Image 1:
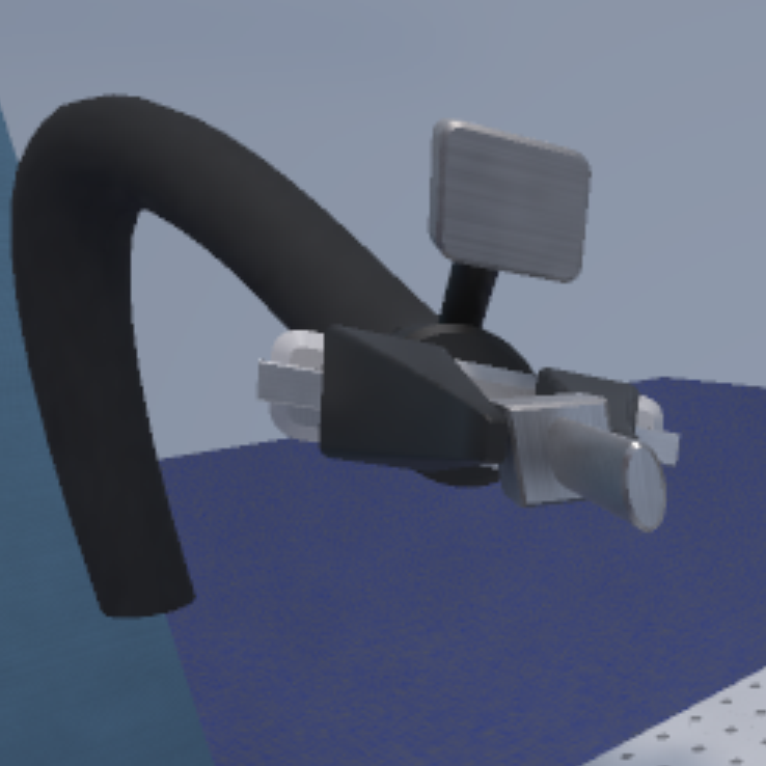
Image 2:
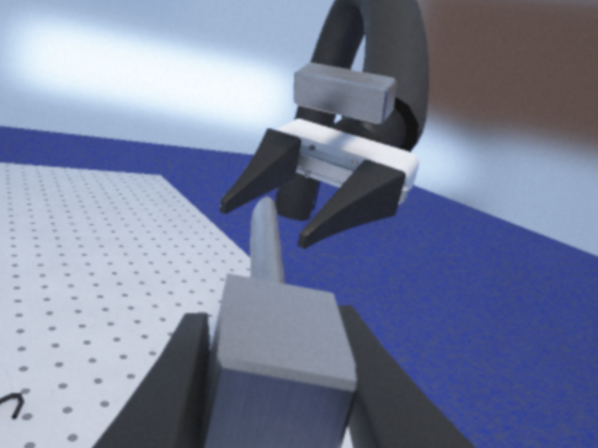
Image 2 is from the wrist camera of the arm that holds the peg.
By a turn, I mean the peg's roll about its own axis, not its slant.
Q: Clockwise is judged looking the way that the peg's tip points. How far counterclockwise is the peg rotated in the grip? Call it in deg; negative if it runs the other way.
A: -15
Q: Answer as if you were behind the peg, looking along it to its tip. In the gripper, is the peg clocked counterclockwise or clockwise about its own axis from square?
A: Clockwise
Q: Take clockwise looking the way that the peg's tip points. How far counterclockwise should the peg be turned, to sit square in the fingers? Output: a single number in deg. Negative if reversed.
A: 15
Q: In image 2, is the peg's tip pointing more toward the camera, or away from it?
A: Away
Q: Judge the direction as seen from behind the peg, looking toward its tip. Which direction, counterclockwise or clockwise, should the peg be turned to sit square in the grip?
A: Counterclockwise
